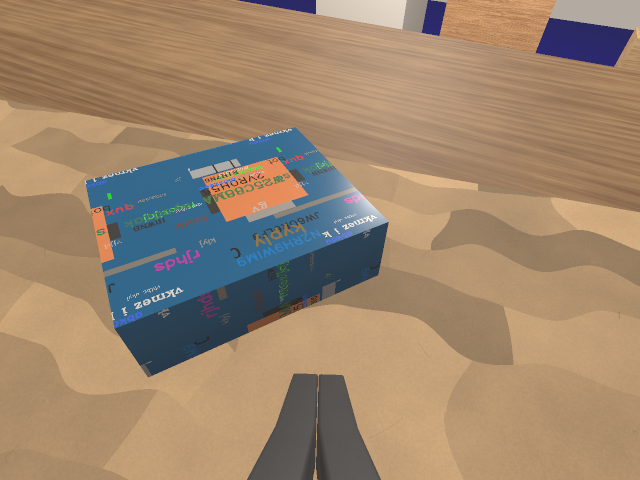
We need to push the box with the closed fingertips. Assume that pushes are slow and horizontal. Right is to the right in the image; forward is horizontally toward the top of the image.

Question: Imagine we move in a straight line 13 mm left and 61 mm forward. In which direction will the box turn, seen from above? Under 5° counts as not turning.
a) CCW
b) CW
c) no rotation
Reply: a

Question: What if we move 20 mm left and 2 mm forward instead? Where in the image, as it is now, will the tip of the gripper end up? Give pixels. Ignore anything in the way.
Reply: [253, 386]

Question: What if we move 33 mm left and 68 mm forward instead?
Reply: [243, 237]
